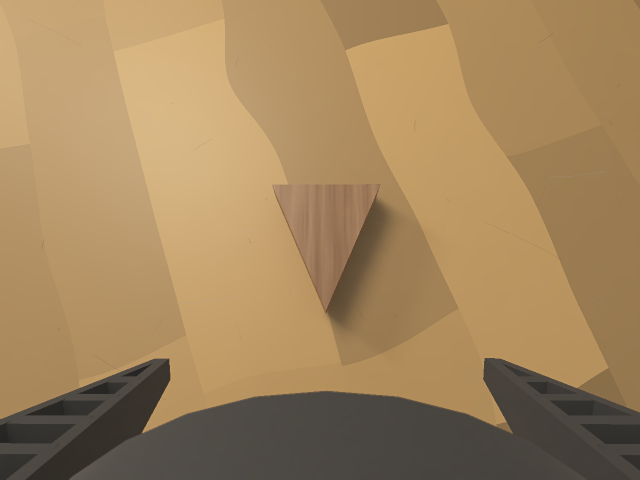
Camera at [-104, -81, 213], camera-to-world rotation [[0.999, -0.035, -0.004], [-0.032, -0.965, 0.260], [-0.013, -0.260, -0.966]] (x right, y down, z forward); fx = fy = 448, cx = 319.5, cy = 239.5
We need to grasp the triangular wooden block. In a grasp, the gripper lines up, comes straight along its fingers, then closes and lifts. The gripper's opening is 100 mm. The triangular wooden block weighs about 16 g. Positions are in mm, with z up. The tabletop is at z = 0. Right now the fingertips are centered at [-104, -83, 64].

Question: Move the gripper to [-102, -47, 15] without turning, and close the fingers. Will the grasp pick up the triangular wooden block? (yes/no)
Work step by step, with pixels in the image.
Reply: Open fingertips: [216, 283] and [440, 283]
Their height above the table: 15 mm
Way in: clear.
The fingers overlap it by 5 mm from their tips.
Width at the pads: 12 mm
Once gripped, the pads press on it about 25° from head-on.
Weight: about 16 g
Center of mass: [325, 229]
The pads can hold that.
Answer: yes

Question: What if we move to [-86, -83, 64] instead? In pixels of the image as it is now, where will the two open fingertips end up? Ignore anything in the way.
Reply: [226, 367] and [541, 366]
